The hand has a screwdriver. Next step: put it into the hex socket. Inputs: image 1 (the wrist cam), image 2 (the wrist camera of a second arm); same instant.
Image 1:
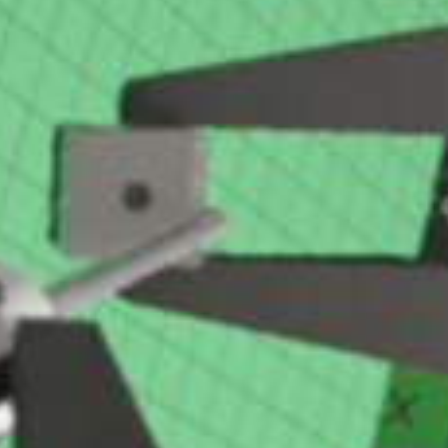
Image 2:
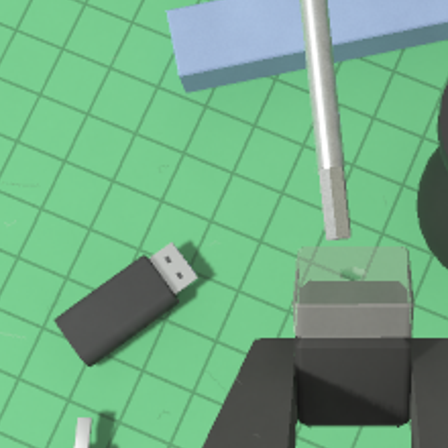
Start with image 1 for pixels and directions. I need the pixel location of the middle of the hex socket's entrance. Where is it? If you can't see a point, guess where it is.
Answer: x=136, y=196
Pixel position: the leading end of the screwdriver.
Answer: x=214, y=220
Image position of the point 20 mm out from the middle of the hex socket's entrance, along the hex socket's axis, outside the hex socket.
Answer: x=160, y=207
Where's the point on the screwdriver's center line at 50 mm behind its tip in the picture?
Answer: x=64, y=295
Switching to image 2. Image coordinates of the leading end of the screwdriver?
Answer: x=339, y=239
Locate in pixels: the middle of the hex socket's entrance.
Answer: x=353, y=273
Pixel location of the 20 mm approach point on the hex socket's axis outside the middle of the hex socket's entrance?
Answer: x=352, y=151
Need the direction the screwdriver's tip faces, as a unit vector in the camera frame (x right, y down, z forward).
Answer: [0.11, 0.99, 0.07]
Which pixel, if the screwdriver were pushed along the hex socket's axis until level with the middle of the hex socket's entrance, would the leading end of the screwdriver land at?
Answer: x=339, y=302
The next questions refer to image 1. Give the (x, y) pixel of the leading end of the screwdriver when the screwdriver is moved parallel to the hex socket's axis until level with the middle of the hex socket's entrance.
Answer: x=199, y=214
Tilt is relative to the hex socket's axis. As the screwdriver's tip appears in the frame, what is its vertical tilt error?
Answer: Tip tilted up
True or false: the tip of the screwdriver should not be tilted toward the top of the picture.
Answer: True
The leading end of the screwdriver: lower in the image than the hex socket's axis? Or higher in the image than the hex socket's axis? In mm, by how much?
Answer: lower, 2 mm
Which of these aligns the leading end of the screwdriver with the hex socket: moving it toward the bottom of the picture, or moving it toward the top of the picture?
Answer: up
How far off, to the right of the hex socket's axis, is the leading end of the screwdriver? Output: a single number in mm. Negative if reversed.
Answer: +8
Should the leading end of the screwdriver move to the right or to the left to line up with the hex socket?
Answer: left
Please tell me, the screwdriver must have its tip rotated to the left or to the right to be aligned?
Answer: To the left.
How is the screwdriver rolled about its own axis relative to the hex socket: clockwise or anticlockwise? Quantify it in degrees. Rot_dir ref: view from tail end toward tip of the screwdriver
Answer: Can't tell exactly from this view: somewhere between 22.0° clockwise and 9.0° anticlockwise. I'd look again from closer, or from another side.
